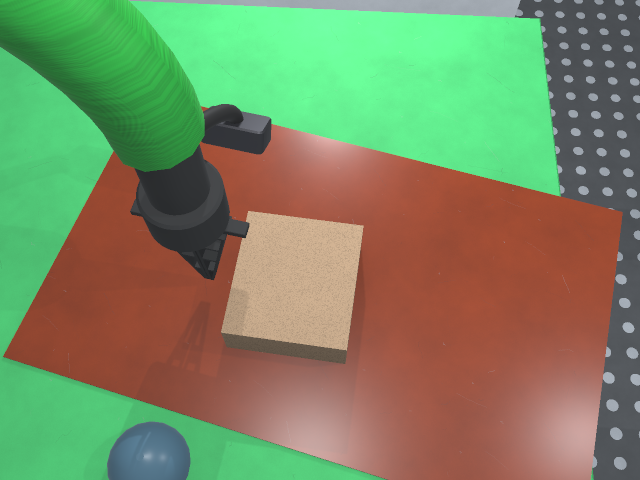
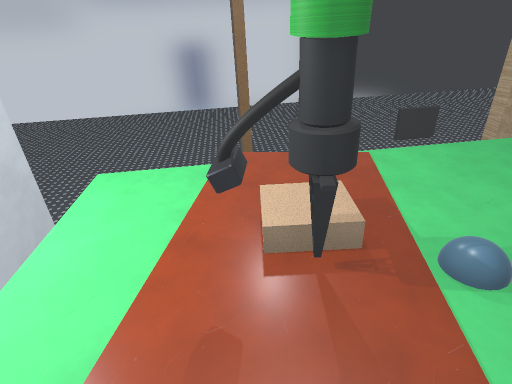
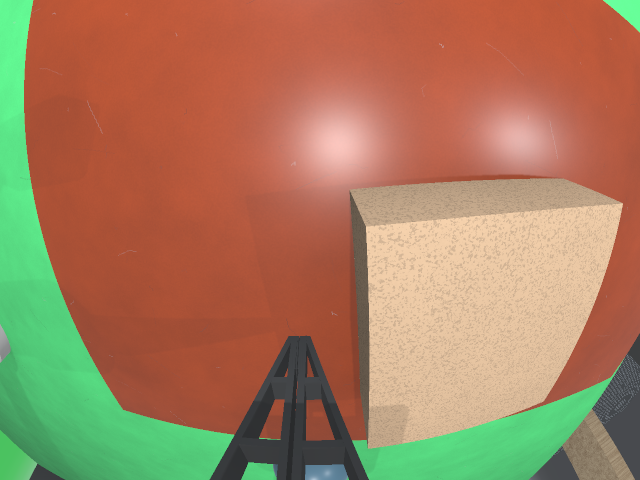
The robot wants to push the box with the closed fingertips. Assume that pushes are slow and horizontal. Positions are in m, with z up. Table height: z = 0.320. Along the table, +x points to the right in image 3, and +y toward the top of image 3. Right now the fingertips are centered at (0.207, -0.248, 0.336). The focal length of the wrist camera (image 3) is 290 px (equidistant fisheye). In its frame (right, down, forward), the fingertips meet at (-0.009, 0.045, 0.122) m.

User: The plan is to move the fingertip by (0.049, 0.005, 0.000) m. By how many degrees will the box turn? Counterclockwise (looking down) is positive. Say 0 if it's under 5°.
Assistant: 0
